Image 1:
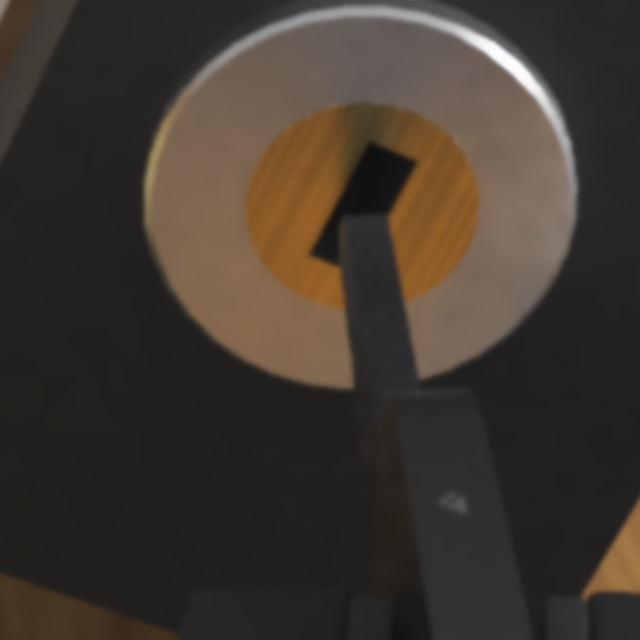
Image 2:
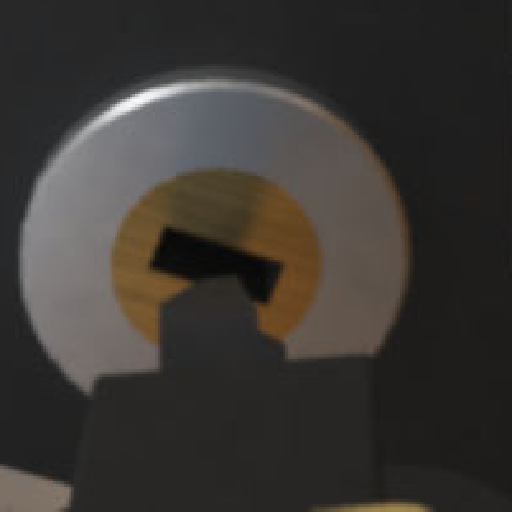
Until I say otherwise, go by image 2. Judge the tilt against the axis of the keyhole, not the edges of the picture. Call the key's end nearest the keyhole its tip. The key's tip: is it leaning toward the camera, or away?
away
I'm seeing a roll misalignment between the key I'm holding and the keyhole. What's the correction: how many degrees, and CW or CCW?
25.1° CW
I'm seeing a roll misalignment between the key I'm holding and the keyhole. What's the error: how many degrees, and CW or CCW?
25.1° CCW
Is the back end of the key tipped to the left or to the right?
right
